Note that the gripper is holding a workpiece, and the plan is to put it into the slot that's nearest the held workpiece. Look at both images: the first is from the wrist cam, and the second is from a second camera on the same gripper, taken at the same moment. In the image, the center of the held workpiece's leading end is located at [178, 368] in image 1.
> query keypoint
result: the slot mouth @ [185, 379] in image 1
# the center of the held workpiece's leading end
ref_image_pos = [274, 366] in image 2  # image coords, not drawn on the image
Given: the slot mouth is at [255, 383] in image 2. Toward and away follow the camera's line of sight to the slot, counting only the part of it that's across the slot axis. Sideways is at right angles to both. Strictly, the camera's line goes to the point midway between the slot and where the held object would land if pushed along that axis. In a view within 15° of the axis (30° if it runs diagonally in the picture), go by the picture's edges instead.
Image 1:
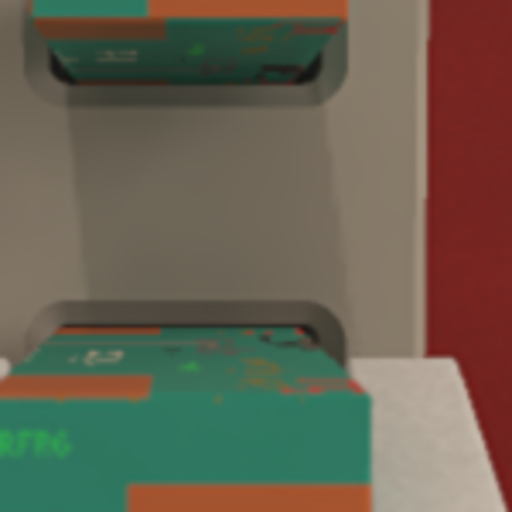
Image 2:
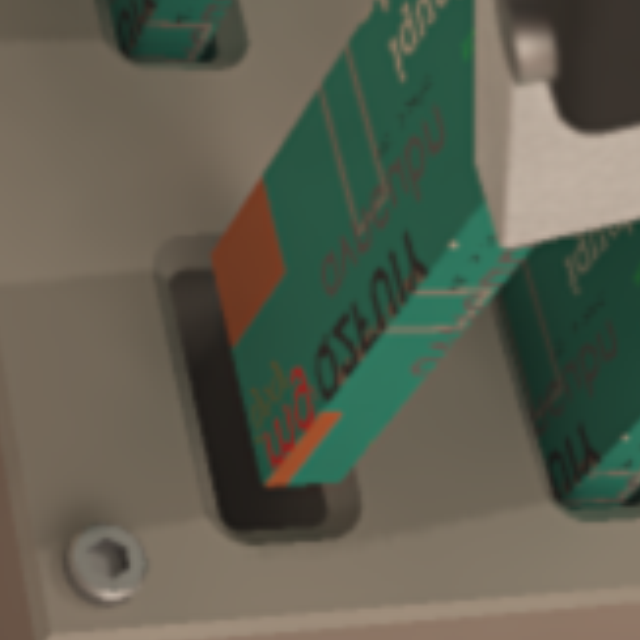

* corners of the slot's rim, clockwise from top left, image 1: [49, 324], [322, 324], [321, 433], [49, 433]
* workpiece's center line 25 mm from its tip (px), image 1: [178, 390]
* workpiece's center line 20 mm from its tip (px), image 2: [371, 232]
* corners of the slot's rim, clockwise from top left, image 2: [173, 257], [278, 255], [341, 514], [231, 521]
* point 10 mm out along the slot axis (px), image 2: [302, 320]
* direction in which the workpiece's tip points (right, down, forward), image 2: [-0.38, 0.56, 0.73]
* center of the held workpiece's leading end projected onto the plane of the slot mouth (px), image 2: [266, 376]
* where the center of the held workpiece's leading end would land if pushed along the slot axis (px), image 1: [178, 366]

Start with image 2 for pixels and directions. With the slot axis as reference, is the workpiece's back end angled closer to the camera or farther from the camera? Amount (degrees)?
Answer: 0 degrees

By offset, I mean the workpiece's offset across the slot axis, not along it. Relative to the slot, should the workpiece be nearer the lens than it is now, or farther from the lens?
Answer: Nearer
